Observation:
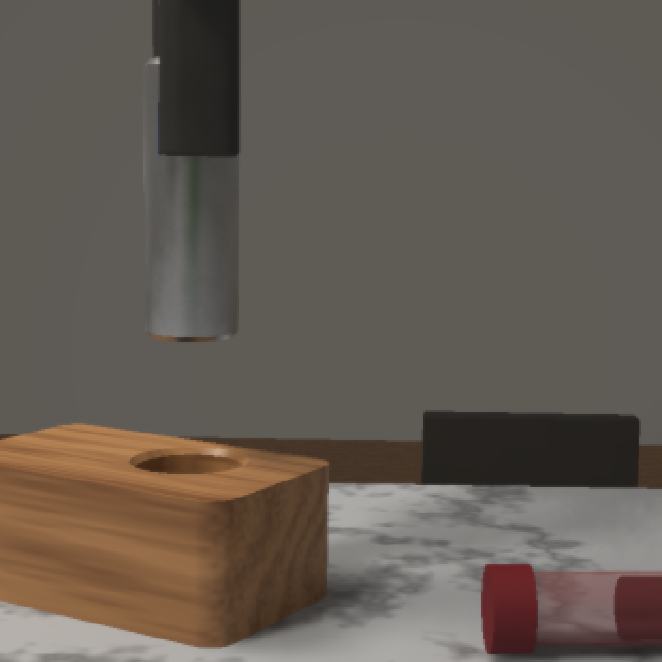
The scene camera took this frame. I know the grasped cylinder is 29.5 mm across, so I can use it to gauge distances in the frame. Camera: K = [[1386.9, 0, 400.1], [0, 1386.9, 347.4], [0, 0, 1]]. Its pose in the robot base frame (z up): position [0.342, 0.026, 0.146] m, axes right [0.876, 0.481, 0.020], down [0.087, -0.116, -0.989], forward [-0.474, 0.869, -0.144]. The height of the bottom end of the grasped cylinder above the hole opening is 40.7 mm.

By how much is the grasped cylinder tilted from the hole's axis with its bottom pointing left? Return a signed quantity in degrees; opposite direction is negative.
0
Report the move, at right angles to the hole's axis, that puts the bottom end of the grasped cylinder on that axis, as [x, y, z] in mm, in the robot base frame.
[-1.6, 0.7, 0.0]
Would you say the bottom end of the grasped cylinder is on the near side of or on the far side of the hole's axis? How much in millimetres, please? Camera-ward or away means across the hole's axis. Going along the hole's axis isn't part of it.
Can't tell exactly from this view: probably between 5 mm to the near side and 7 mm to the far side. A closer look or another angle would help.
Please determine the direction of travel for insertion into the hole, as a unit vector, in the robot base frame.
[0.00, 0.00, -1.00]
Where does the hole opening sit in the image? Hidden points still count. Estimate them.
(189, 460)
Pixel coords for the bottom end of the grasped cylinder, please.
(191, 336)
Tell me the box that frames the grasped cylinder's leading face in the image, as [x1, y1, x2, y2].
[151, 331, 232, 342]
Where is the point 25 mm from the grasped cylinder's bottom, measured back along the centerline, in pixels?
(191, 258)
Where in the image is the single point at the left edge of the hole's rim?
(135, 460)
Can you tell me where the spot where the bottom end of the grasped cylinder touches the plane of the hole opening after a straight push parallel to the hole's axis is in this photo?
(192, 461)
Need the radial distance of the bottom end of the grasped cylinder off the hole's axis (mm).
2
